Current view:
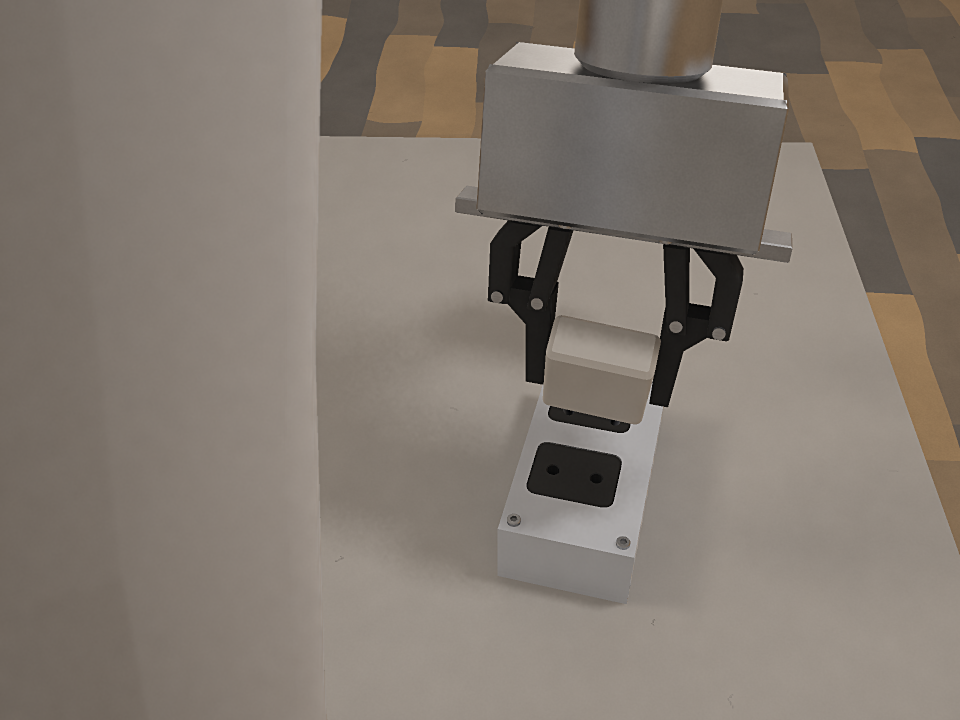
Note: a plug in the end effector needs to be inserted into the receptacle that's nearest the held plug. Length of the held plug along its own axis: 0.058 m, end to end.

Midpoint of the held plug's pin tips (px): [591, 416]
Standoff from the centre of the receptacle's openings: 38.0 mm
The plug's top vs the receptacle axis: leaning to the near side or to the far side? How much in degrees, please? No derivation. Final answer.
16 degrees to the near side
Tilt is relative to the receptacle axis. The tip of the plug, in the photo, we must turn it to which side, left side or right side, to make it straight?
right
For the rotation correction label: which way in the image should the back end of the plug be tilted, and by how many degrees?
Left, 2°
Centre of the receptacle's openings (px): [574, 473]
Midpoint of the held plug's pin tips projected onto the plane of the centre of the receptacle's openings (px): [585, 476]
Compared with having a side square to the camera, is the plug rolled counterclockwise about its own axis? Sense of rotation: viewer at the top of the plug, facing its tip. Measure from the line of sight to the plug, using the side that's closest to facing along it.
No
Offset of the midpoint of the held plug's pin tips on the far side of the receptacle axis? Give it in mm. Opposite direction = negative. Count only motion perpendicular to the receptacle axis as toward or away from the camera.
-0.8
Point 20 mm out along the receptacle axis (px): [577, 443]
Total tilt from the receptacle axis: 16 degrees
